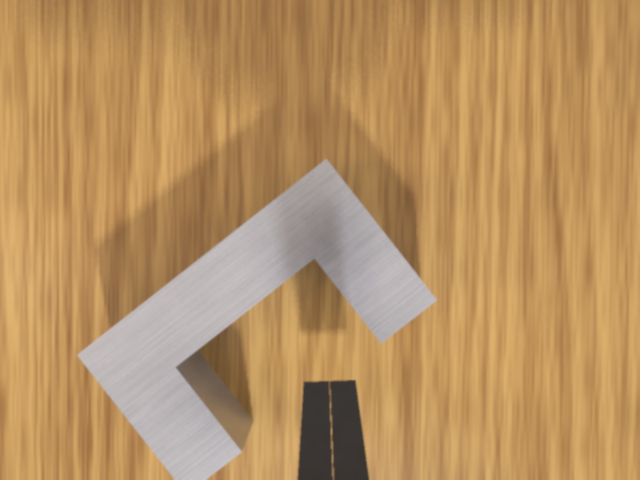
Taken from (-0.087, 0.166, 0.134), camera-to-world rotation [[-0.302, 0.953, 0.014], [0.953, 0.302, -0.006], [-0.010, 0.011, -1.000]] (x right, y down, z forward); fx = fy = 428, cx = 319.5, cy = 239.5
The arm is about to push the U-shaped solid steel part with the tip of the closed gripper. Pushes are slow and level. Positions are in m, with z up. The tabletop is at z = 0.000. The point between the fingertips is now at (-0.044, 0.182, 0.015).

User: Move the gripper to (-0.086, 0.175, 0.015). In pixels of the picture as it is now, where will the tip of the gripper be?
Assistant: (352, 248)

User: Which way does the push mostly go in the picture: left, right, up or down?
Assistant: up

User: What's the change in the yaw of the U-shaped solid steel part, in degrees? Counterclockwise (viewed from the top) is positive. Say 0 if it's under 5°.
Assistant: 24
